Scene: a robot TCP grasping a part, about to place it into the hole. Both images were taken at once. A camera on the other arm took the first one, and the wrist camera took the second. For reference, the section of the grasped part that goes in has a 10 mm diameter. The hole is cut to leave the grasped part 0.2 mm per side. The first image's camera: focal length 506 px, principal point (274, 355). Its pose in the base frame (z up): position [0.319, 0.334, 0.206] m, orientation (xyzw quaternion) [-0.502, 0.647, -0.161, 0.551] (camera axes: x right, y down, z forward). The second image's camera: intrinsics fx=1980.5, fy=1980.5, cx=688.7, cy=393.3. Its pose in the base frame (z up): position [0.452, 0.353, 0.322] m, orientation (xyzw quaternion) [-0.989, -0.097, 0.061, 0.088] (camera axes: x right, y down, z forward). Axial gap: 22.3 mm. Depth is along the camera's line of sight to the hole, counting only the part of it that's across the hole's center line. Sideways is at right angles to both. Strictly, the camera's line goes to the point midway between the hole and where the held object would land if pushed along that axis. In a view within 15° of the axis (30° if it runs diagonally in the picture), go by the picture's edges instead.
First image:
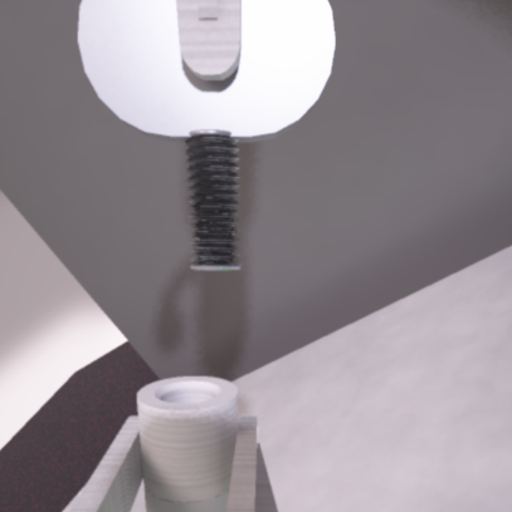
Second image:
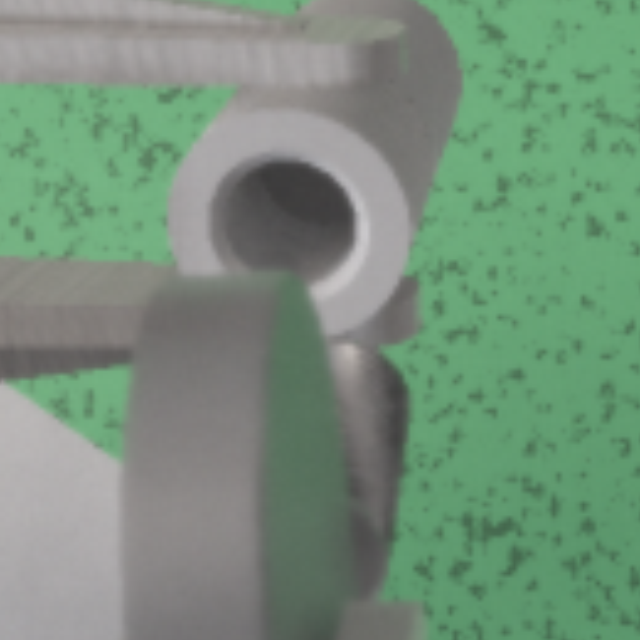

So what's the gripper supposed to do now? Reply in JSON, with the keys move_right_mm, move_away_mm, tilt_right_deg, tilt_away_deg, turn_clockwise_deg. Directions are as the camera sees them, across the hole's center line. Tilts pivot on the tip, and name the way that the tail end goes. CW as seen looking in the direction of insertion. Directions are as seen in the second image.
{"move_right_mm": -8.4, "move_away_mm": -1.7, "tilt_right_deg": -2, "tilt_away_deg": 2, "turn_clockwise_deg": 0}
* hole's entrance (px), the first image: (188, 391)
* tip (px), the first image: (215, 269)
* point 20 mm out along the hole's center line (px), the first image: (183, 286)
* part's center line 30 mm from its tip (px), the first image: (210, 98)
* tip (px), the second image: (340, 401)
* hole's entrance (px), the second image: (288, 228)
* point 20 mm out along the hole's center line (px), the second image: (240, 319)
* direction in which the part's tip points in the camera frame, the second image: [-0.07, -0.38, 0.92]
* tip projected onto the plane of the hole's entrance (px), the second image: (380, 290)
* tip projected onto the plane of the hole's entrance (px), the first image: (219, 380)
